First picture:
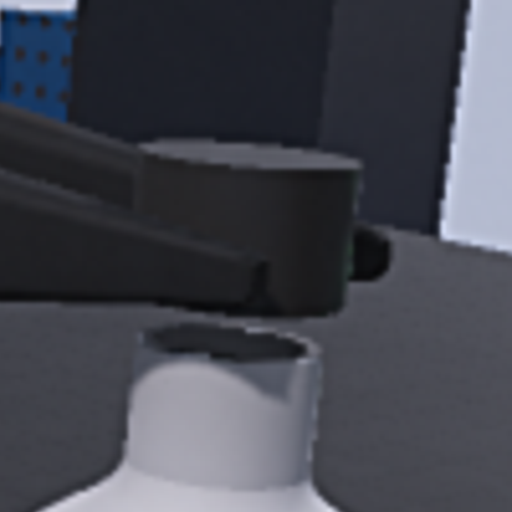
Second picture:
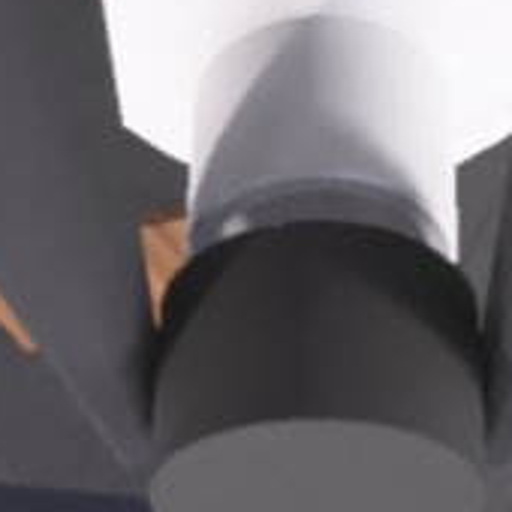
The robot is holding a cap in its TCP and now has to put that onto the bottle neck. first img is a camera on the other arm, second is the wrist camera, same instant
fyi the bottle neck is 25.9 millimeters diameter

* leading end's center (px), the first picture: [235, 298]
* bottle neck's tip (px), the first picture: [229, 341]
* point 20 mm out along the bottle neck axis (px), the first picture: [245, 195]
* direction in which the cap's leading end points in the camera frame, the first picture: [-0.07, 0.95, 0.32]
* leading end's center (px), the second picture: [318, 319]
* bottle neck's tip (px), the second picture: [320, 264]
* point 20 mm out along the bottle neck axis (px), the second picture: [318, 449]
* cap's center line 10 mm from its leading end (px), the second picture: [317, 412]
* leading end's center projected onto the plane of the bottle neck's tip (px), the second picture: [318, 265]
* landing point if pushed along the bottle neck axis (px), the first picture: [230, 341]
